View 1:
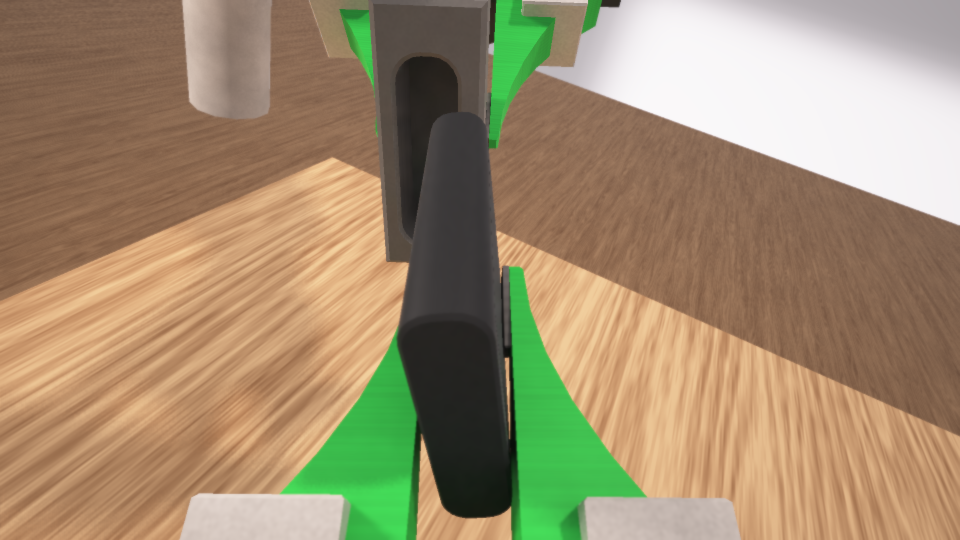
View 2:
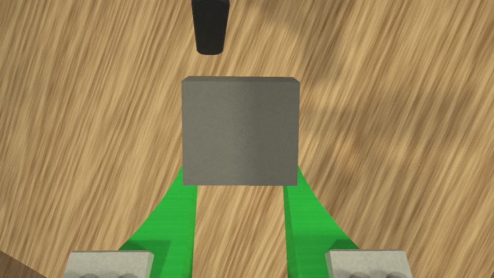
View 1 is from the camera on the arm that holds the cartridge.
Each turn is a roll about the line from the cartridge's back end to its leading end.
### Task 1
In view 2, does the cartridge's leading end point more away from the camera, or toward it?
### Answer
Toward

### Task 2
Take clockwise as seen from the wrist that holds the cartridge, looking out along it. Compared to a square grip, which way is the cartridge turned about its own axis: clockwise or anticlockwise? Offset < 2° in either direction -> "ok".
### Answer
Anticlockwise
